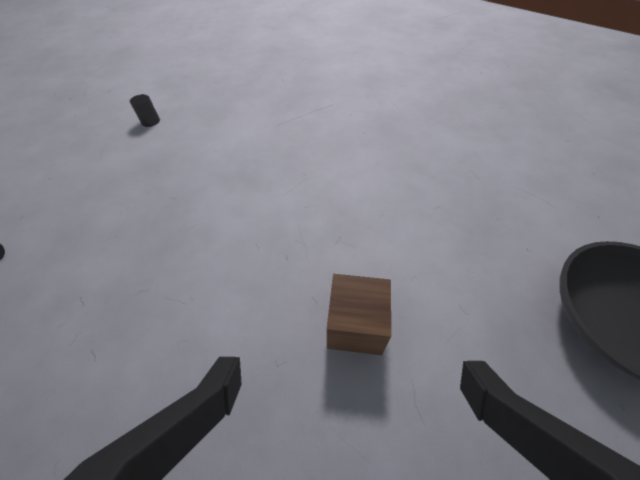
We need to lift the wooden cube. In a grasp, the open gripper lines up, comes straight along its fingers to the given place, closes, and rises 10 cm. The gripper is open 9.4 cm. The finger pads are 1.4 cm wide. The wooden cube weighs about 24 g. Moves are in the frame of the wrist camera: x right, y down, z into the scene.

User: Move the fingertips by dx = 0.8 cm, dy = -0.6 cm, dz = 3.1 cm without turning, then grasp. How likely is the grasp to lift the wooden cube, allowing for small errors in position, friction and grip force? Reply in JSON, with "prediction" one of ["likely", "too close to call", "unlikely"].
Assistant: {"prediction": "too close to call"}

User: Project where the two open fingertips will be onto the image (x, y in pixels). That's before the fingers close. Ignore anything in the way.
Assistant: (271, 334) and (450, 336)

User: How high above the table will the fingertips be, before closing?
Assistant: 3.2 cm

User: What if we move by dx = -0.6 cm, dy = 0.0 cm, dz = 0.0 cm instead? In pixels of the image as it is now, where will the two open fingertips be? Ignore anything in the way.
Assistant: (227, 370) and (447, 374)

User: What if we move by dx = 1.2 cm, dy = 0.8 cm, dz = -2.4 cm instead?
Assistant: (258, 420) and (526, 426)

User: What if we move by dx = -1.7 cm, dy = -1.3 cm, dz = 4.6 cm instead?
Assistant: (232, 314) and (395, 316)
